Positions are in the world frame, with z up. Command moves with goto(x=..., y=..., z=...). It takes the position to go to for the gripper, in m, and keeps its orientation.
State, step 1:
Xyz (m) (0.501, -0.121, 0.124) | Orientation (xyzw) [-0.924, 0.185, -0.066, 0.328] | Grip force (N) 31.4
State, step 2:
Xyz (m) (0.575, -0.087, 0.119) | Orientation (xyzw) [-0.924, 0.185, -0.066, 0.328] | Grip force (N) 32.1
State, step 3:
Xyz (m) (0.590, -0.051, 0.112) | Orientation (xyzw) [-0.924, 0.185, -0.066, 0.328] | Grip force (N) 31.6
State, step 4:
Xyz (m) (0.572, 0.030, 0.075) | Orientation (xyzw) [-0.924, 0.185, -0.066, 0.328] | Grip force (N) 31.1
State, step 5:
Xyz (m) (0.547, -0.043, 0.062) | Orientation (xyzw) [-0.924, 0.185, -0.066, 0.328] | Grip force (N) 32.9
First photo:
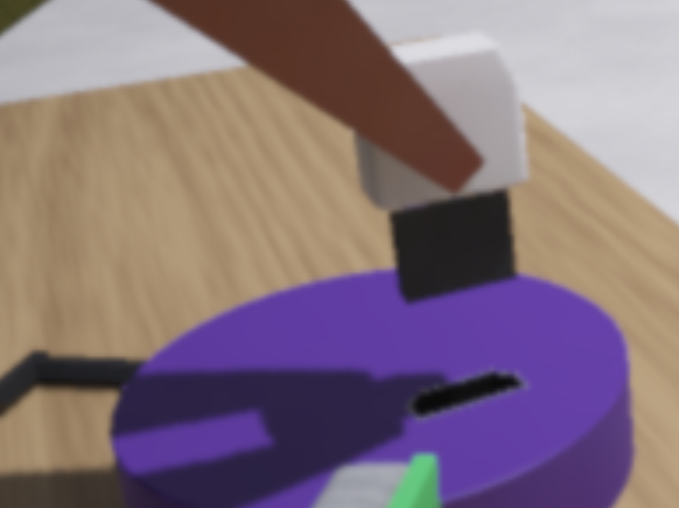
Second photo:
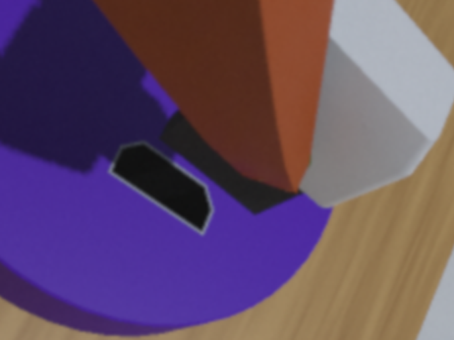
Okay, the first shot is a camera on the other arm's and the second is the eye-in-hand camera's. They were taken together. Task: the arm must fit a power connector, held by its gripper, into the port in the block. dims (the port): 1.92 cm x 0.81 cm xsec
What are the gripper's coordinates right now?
(0.547, -0.043, 0.062)
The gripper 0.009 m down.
goto(x=0.547, y=-0.043, z=0.053)
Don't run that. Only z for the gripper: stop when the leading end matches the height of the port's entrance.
goto(x=0.547, y=-0.043, z=0.040)
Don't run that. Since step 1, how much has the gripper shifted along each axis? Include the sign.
(0.046, 0.078, -0.062)
